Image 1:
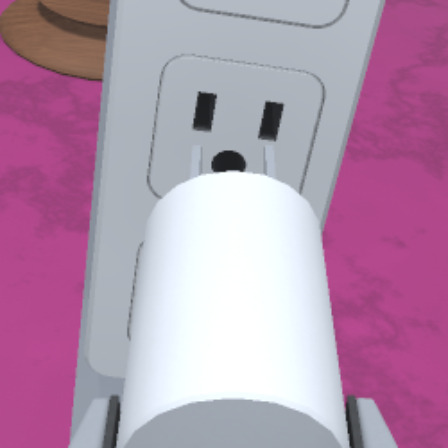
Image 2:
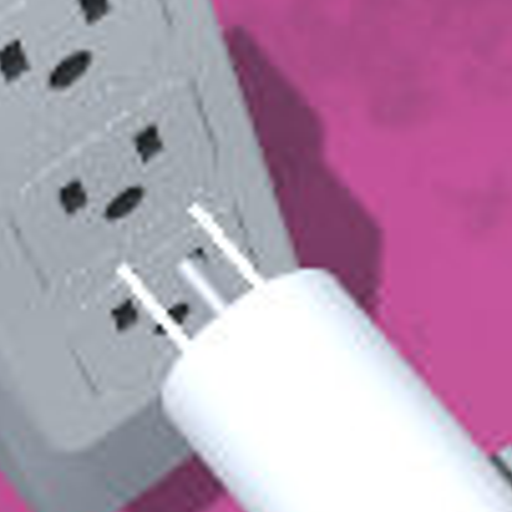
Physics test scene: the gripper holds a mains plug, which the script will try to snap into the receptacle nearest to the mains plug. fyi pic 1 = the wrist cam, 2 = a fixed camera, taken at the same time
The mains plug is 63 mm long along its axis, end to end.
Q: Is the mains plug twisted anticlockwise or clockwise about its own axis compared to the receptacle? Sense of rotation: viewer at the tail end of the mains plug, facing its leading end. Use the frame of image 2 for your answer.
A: anticlockwise
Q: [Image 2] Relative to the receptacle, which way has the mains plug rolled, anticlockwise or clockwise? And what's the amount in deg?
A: 9° anticlockwise
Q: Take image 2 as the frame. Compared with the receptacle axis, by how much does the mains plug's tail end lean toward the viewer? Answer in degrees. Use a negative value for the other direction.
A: 0
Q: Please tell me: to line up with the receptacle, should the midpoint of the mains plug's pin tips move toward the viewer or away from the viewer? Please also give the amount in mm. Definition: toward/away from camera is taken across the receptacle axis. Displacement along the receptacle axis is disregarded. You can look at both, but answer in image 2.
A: 2 mm toward
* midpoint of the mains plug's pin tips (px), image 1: x=232, y=182
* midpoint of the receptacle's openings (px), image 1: x=233, y=139
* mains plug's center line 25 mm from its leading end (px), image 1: x=232, y=272
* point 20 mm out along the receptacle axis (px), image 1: x=233, y=200
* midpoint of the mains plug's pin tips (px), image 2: x=172, y=252
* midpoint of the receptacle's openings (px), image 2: x=117, y=185
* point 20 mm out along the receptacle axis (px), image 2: x=202, y=288
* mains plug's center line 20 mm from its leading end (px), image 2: x=259, y=356
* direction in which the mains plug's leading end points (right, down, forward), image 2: [-0.63, -0.71, 0.31]
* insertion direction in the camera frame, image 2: [-0.63, -0.71, 0.31]
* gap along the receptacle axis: 12 mm
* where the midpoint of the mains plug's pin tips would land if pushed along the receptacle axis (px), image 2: x=120, y=189
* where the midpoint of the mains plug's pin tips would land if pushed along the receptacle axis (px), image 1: x=232, y=146
